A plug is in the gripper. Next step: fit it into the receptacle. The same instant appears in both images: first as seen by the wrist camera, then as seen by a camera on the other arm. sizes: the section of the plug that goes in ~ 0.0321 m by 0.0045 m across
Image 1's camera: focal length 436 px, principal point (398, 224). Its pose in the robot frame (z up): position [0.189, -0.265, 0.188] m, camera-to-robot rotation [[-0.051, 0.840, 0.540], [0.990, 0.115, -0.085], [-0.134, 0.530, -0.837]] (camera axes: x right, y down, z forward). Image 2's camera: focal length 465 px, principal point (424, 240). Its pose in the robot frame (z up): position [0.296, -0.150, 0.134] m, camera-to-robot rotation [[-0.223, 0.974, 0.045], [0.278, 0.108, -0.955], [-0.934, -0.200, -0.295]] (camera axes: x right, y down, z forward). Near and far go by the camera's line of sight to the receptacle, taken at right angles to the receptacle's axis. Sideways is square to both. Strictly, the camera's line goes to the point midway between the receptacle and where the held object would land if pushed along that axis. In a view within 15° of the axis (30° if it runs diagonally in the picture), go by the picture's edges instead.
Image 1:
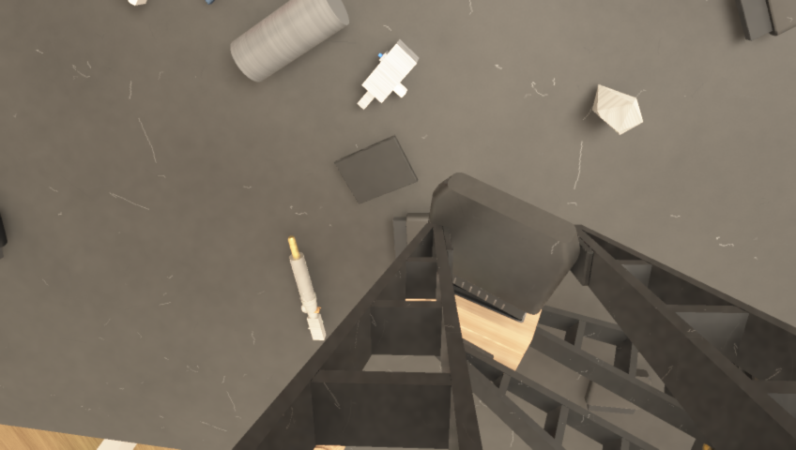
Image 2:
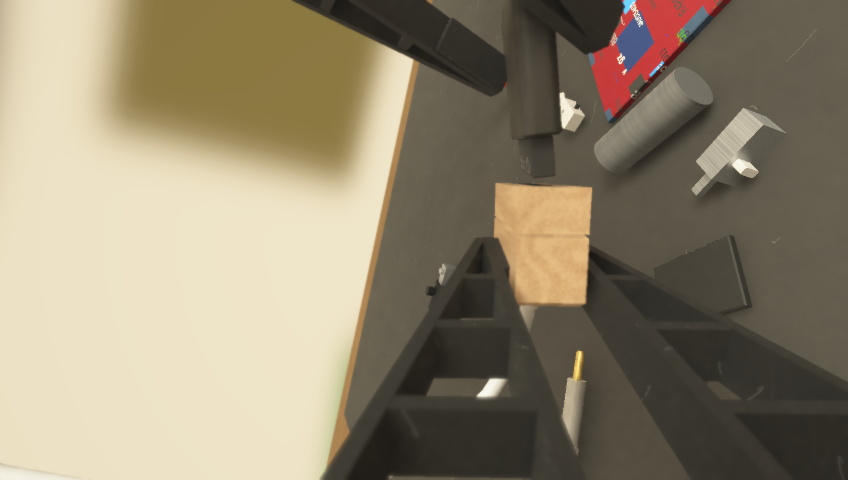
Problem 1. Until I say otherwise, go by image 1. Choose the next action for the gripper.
Tilt the plug's back end 2° left and 8° farther from the camera, pivoting on its leading end. Roll it 5° counterclockwise, as seen from its back end. Then slide it straight in.
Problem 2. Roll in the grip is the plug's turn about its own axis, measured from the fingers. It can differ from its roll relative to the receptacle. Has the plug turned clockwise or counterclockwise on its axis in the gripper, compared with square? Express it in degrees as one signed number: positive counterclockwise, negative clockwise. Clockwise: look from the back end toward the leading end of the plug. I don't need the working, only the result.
-30
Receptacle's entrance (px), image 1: (474, 294)
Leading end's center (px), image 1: (476, 289)
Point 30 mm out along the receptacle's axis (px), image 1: (493, 231)
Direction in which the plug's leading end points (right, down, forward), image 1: [-0.04, 0.58, 0.81]
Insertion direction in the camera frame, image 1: [-0.05, 0.69, 0.72]
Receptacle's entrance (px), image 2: (534, 184)
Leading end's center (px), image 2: (535, 172)
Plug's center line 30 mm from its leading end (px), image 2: (525, 38)
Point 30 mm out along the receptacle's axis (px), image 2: (540, 53)
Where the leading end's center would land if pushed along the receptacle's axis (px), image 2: (535, 184)
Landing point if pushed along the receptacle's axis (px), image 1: (474, 294)
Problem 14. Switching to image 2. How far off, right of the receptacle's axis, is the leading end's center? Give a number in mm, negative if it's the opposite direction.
0.1
